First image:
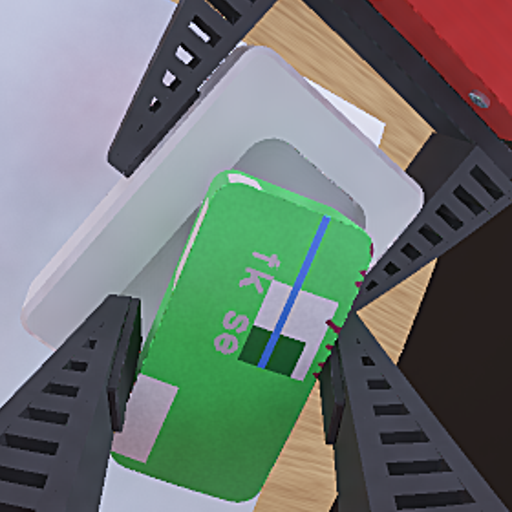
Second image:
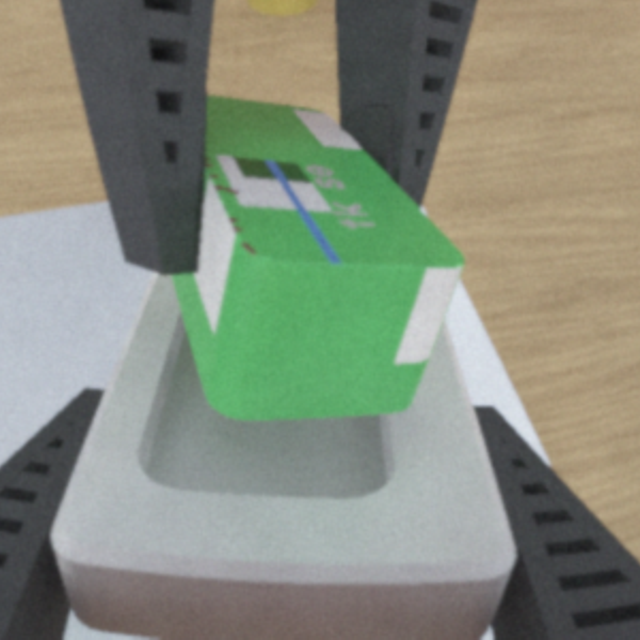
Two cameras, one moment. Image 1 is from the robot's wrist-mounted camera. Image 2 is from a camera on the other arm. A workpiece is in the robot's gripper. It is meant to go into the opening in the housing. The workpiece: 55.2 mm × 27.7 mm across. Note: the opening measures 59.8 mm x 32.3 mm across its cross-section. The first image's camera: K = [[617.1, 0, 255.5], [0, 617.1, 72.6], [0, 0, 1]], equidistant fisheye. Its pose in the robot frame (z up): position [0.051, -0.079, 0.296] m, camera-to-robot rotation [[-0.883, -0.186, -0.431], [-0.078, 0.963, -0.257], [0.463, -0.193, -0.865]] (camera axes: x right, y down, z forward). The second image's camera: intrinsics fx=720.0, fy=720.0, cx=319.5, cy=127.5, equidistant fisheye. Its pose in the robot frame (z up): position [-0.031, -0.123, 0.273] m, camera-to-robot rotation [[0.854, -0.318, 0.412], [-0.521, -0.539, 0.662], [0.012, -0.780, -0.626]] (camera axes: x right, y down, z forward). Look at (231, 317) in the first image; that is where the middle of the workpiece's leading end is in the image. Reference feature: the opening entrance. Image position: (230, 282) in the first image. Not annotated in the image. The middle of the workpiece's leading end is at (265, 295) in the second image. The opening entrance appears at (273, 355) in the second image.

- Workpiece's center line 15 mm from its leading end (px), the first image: (235, 344)
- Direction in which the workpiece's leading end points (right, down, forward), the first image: [-0.08, 0.06, 0.99]
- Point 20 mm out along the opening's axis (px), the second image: (277, 238)
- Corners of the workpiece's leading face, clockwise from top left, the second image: (152, 206), (297, 217), (422, 411), (213, 422)
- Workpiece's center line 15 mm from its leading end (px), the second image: (286, 207)
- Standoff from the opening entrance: 8.5 mm
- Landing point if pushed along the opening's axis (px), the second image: (264, 341)
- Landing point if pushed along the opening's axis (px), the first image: (225, 299)

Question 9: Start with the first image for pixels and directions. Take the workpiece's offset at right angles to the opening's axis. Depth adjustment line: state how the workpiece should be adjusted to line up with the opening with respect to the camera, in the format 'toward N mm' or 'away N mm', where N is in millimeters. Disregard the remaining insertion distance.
toward 3.2 mm

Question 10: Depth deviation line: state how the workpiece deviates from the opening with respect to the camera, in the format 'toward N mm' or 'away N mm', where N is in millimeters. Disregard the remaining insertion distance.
away 3.2 mm

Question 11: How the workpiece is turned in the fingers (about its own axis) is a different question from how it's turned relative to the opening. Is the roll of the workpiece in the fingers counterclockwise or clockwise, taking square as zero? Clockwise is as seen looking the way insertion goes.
Clockwise

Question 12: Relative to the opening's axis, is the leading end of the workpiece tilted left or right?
Right

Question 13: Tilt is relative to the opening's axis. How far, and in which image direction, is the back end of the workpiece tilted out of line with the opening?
4° to the left

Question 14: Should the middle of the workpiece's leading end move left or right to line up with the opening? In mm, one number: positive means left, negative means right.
-2.4

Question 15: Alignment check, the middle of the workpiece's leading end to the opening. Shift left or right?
Right

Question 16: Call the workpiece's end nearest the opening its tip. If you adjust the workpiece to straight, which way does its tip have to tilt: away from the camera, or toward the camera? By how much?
Toward the camera, 9 degrees

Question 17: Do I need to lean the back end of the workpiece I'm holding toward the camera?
No.

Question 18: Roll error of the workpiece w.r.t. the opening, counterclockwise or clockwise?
Counterclockwise
